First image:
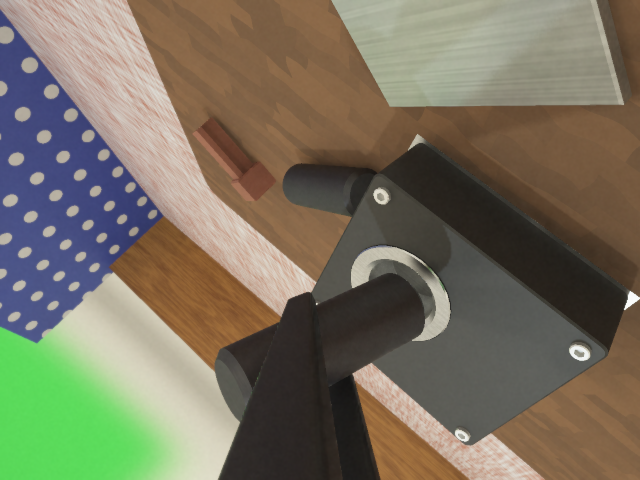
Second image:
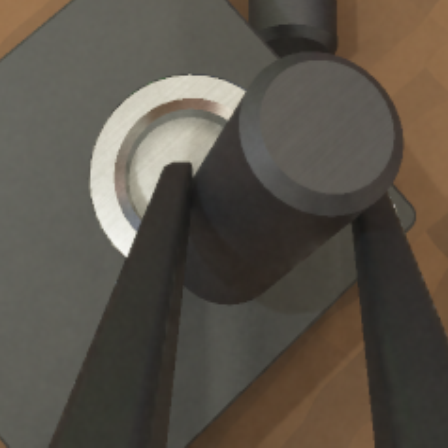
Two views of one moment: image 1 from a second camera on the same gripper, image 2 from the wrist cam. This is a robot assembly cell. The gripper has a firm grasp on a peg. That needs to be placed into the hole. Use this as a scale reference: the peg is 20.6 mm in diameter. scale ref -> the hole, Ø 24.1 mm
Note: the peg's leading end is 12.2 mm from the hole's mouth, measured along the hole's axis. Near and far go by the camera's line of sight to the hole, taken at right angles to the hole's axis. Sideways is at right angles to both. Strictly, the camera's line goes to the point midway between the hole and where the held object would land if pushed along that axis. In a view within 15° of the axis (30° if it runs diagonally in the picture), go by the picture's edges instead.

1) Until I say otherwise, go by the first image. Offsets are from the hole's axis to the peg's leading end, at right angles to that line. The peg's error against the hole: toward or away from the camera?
Toward
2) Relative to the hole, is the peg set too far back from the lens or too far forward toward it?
Too far forward toward the lens, 12.5 mm.
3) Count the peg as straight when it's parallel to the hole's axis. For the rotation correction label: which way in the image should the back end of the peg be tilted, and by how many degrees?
Right, 17°
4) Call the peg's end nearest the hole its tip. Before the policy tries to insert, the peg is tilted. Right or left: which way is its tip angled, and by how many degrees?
Right, 17 degrees
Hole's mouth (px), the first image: (396, 295)
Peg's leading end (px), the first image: (404, 303)
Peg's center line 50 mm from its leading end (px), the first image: (256, 378)
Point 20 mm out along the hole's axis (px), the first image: (364, 331)
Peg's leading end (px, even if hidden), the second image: (224, 243)
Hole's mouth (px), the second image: (191, 174)
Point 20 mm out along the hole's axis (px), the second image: (193, 170)
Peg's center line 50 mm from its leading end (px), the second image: (310, 145)
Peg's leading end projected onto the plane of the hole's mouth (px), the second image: (221, 241)
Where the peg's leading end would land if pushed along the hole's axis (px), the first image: (423, 281)
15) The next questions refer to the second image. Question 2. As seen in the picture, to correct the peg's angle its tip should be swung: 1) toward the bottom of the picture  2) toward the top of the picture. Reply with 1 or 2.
2
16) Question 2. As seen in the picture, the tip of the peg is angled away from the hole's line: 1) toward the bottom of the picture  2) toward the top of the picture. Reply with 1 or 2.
1
